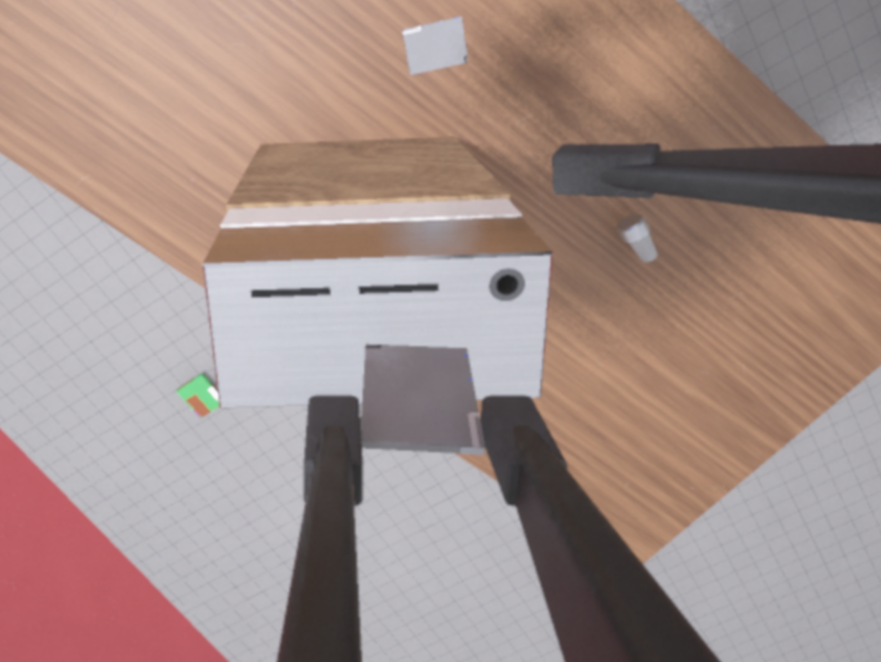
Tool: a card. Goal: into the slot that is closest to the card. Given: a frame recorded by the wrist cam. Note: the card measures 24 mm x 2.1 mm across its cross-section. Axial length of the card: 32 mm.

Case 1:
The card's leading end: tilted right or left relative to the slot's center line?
Right
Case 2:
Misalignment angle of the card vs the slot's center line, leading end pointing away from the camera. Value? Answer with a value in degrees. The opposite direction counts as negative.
-6
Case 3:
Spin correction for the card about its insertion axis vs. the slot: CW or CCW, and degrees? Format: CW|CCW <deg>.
CCW 2
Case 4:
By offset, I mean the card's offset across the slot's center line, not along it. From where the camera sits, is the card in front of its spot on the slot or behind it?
in front
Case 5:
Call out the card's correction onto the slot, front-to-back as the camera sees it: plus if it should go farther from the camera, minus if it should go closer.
+4.5 mm
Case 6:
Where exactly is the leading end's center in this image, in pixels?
[415, 348]
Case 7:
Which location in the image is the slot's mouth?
[398, 288]
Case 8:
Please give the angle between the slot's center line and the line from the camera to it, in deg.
25°
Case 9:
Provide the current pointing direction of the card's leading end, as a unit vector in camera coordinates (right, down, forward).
[0.08, -0.44, 0.89]
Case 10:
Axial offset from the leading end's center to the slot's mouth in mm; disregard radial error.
45.3 mm
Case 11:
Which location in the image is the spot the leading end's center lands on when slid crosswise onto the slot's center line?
[416, 365]
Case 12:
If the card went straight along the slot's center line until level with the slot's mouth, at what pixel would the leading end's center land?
[397, 275]
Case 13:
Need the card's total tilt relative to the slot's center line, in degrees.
8°
